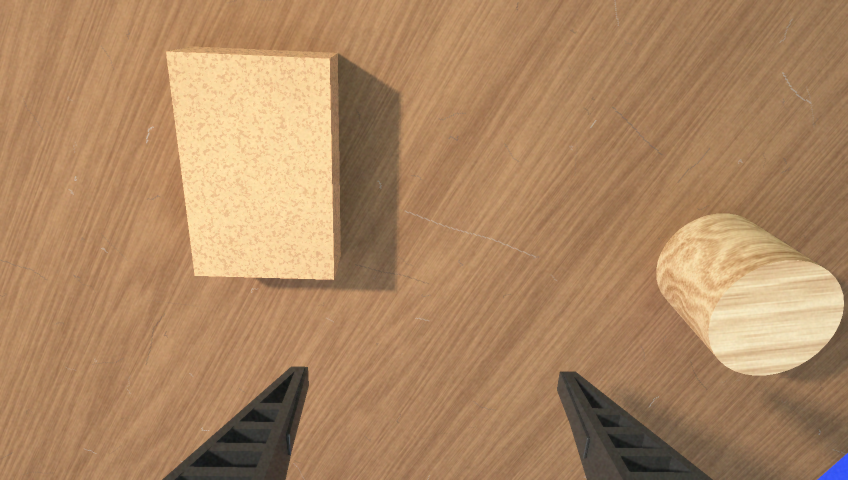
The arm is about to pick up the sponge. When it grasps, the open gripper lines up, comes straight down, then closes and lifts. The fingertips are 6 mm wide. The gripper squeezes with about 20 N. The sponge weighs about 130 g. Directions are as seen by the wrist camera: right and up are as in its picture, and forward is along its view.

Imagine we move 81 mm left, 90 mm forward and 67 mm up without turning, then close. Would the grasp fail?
Yes

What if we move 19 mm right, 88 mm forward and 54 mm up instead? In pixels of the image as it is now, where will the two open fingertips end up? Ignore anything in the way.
(395, 201) and (553, 205)

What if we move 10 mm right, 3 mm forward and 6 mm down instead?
(348, 394) and (592, 398)

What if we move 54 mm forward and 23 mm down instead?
(338, 401) and (523, 404)

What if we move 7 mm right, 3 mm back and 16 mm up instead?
(333, 318) and (587, 323)
